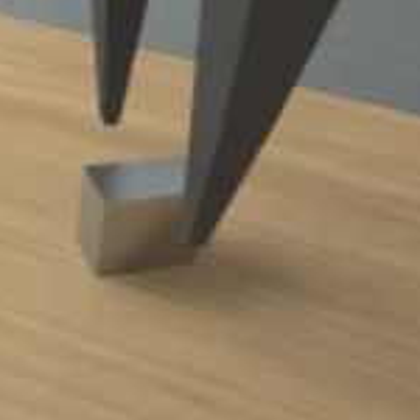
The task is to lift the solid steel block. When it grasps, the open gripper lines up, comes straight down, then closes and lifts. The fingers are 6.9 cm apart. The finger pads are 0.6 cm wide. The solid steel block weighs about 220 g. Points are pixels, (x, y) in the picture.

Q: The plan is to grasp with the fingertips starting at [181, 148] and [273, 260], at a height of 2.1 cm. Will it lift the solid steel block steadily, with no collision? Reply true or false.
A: false
